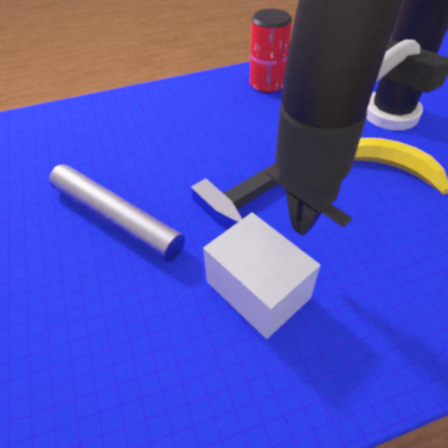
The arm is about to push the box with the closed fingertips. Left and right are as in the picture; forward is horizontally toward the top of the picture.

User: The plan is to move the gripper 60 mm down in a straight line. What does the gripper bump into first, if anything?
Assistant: The table
